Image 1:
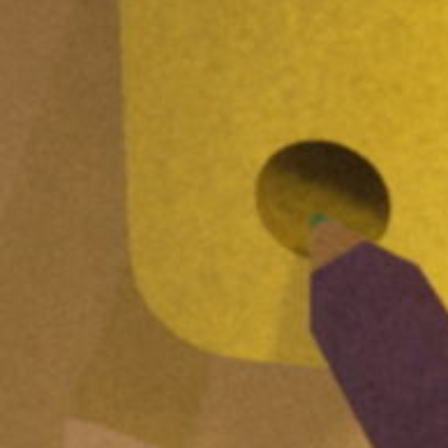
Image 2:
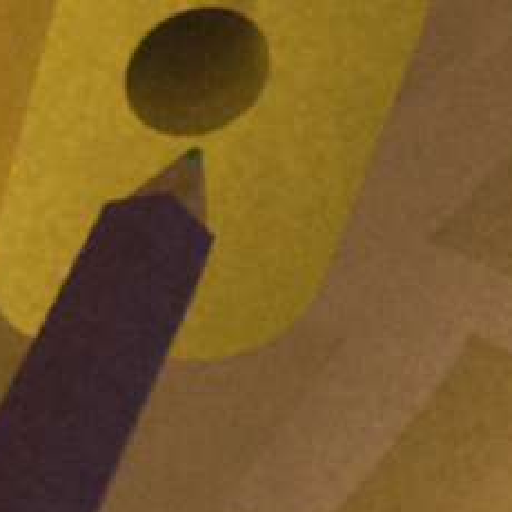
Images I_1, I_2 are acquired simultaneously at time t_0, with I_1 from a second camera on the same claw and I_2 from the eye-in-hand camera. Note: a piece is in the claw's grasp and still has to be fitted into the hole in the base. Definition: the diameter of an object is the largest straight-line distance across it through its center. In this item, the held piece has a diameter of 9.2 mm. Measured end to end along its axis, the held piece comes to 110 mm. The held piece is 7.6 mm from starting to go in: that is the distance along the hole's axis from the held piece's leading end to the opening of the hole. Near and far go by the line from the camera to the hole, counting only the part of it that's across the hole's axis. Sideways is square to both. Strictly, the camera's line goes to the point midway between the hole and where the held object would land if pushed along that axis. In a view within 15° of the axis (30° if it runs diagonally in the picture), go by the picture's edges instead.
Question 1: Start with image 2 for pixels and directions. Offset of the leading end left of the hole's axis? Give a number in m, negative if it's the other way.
+0.0021
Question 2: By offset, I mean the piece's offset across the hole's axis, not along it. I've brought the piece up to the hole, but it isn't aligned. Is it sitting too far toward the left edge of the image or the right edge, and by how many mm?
The left edge, 2.1 mm
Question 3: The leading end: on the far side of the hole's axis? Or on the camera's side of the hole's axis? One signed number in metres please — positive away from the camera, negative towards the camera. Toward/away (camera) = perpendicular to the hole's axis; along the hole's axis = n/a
+0.0016
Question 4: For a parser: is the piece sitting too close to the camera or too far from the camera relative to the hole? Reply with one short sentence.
It is too far from the camera.
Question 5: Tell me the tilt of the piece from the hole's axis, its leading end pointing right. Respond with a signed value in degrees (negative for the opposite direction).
+21
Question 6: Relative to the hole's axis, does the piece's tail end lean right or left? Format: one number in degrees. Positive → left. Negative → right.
+21
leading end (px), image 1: [317, 217]
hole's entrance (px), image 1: [322, 202]
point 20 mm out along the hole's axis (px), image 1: [276, 325]
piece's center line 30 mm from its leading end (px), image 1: [425, 402]
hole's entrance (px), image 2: [197, 73]
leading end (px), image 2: [196, 152]
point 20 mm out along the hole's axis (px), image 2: [252, 211]
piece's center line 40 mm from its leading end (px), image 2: [51, 454]
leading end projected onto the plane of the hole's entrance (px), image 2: [177, 101]
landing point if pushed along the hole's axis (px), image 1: [333, 174]
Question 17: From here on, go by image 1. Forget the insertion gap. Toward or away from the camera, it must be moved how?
Away from the camera
